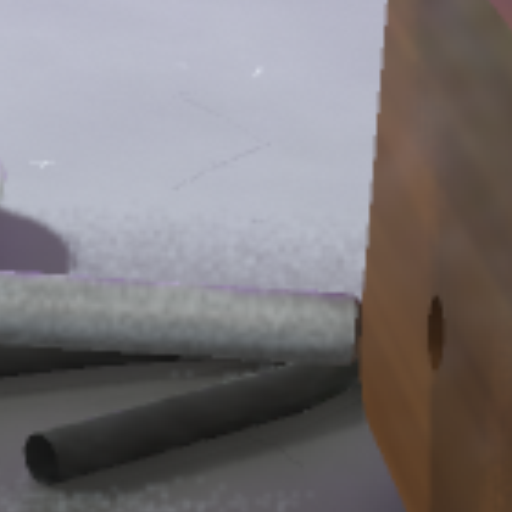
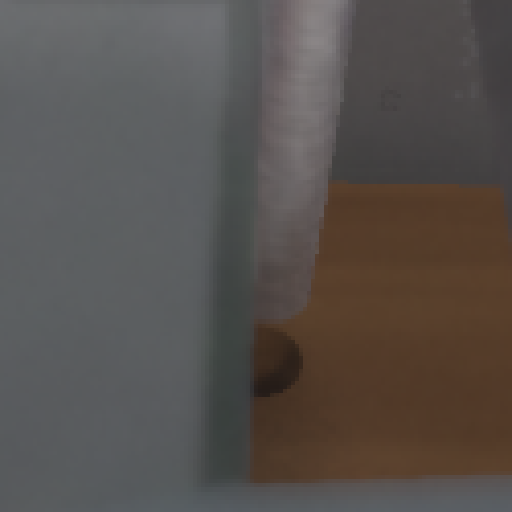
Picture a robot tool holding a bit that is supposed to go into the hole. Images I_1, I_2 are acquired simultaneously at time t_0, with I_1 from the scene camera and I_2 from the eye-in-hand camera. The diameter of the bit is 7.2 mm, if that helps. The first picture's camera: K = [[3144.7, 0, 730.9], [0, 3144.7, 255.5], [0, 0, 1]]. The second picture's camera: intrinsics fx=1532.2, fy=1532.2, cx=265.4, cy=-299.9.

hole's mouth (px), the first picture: (435, 333)
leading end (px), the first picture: (358, 330)
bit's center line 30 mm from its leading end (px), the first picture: (51, 310)
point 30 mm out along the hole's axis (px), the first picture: (133, 332)
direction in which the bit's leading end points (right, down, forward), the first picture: [0.97, 0.07, 0.22]
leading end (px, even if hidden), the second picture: (266, 294)
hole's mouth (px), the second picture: (258, 361)
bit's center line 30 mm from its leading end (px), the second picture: (308, 6)
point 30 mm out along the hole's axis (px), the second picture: (260, 79)
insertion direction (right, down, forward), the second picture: [-0.01, 0.91, 0.41]
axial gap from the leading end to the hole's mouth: 7.7 mm
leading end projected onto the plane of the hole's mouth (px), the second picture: (266, 361)
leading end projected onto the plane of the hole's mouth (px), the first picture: (434, 330)
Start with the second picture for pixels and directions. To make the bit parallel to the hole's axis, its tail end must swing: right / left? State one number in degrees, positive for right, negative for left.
-6
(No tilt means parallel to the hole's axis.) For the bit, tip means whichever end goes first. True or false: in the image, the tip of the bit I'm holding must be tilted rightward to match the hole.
True
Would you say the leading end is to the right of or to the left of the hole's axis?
right
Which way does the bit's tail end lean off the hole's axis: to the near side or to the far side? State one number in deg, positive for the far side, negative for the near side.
-1
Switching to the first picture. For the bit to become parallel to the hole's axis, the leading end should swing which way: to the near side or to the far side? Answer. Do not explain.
far side
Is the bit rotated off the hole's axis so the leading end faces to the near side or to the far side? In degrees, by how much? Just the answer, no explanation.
near side, 5°
